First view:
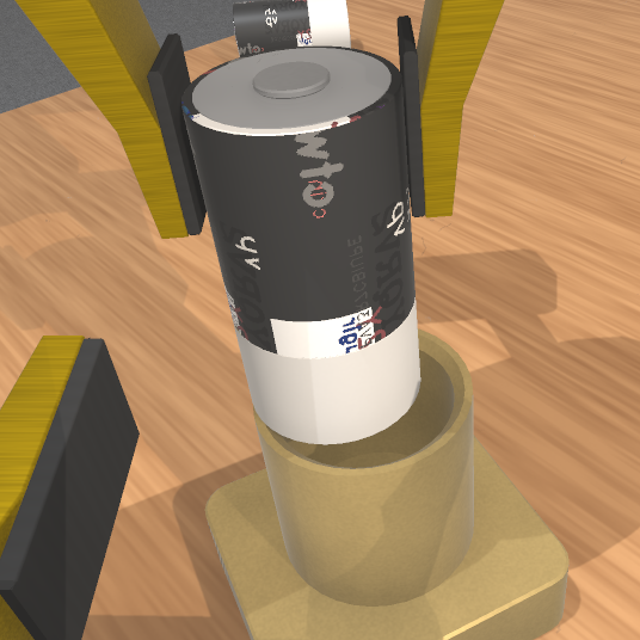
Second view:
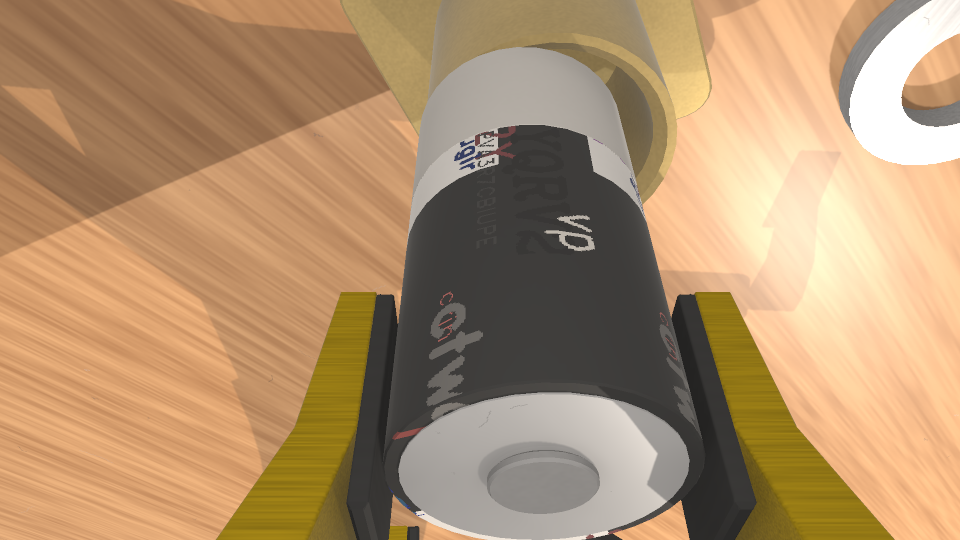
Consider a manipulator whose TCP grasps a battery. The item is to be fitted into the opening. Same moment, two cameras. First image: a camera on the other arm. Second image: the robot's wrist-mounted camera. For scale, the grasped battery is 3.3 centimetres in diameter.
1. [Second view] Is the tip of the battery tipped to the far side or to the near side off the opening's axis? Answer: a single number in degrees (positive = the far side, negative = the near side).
0
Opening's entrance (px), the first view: [362, 390]

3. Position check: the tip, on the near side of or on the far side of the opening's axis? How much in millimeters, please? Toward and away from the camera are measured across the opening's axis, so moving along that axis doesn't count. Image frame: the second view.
3 mm to the near side

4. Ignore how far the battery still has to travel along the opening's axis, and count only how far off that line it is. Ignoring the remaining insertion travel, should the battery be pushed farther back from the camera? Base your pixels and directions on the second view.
Yes.
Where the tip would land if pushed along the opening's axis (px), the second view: [519, 138]
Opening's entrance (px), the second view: [549, 151]
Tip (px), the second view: [519, 138]
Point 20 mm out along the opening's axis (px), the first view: [352, 309]

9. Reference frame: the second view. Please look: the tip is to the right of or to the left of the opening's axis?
Left
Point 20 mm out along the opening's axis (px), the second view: [558, 230]
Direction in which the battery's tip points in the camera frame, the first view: [0.06, 0.79, 0.61]
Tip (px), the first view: [336, 382]
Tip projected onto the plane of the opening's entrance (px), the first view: [336, 383]
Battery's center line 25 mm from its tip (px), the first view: [321, 279]
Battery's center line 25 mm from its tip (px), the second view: [526, 241]
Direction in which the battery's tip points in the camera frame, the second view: [0.00, -0.70, 0.71]
